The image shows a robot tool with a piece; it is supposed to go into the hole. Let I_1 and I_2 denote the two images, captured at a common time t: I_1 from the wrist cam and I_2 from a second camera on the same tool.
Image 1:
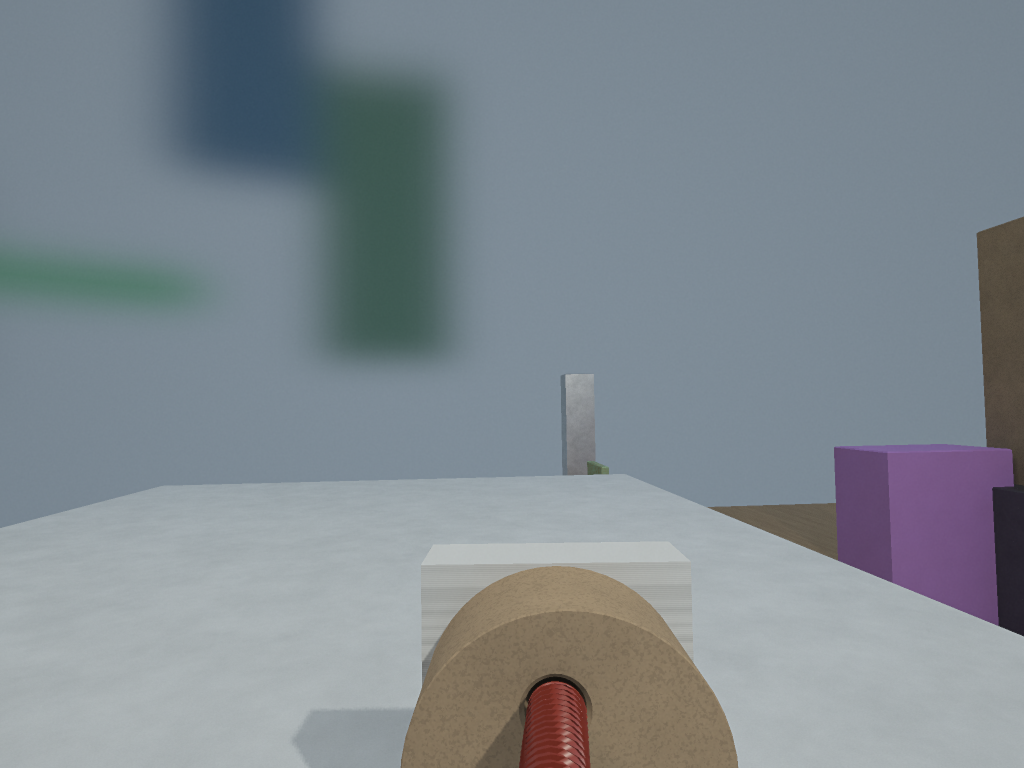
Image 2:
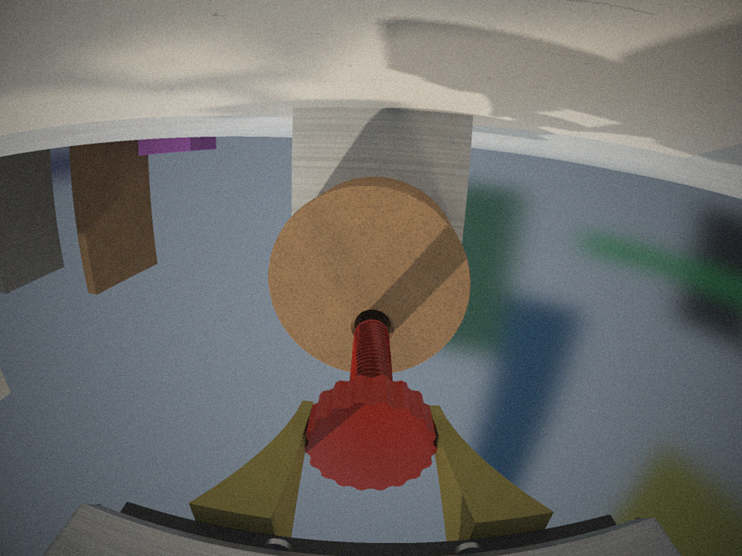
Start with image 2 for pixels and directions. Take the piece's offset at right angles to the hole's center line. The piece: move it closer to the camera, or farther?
Closer
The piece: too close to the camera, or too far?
Too far
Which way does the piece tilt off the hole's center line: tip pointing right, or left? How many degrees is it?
Left, 5 degrees
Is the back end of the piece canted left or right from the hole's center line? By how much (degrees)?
Right, 5 degrees
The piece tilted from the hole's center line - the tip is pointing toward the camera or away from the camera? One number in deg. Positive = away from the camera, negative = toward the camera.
1
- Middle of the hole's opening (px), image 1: (555, 711)
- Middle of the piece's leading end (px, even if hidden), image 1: (556, 710)
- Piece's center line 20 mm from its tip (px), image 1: (555, 756)
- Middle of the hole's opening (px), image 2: (372, 327)
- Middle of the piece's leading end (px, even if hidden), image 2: (371, 334)
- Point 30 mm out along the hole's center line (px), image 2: (365, 363)
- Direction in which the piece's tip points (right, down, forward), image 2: [0.00, -0.34, 0.94]
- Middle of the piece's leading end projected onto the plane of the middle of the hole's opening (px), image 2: (372, 331)
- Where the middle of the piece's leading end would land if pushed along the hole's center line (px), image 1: (555, 704)
